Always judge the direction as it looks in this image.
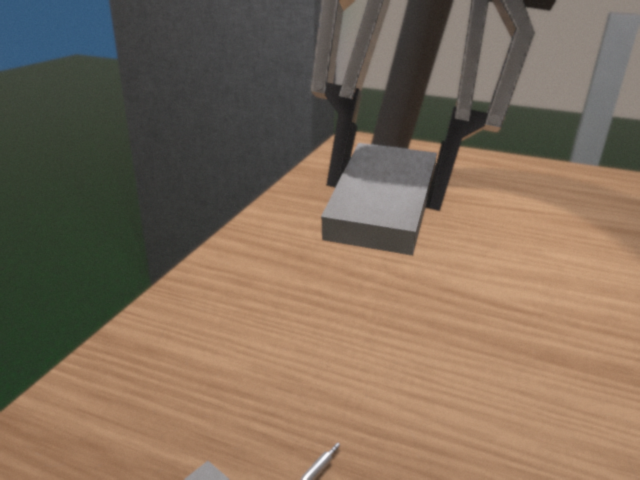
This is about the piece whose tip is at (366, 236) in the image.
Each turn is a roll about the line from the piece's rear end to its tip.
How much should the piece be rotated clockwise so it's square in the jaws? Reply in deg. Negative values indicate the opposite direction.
+5.3
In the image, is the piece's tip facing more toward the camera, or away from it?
toward
